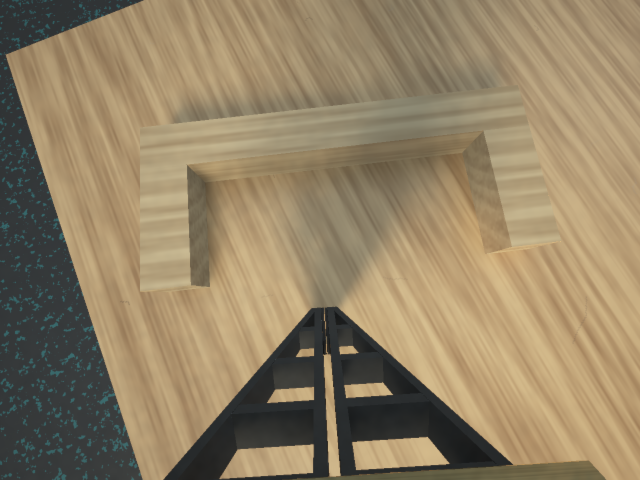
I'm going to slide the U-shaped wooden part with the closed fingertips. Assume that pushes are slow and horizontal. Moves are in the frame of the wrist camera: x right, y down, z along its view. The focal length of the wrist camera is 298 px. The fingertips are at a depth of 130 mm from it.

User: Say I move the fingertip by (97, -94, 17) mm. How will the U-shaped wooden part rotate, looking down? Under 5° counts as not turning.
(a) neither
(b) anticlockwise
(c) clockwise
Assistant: b
